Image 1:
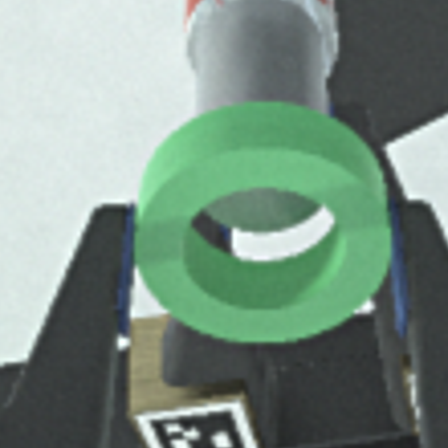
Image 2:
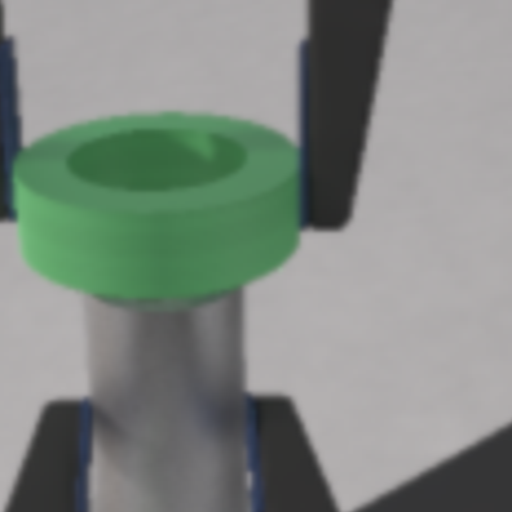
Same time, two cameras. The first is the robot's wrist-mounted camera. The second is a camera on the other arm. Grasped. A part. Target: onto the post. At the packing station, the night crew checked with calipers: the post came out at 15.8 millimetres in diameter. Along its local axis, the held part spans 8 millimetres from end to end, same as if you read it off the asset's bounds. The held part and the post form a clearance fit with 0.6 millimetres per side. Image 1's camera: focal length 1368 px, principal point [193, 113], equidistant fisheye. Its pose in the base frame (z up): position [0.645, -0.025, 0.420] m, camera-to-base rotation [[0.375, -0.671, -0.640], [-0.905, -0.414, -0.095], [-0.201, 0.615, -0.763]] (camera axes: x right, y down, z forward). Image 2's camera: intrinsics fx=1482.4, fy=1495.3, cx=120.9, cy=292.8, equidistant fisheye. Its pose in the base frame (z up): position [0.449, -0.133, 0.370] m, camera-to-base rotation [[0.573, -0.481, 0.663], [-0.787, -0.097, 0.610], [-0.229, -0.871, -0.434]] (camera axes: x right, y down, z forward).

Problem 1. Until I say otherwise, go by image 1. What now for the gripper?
It's lined up and straight, so guide it straight on.
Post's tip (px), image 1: [262, 179]
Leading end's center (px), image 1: [261, 201]
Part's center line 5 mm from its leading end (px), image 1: [262, 231]
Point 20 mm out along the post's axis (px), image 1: [263, 302]
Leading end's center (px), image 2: [160, 239]
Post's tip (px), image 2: [162, 275]
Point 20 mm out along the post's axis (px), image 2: [153, 74]
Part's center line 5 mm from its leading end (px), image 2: [158, 190]
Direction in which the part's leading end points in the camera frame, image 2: [0.05, 0.90, 0.43]
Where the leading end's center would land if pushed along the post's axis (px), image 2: [161, 276]
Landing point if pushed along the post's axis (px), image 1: [261, 180]
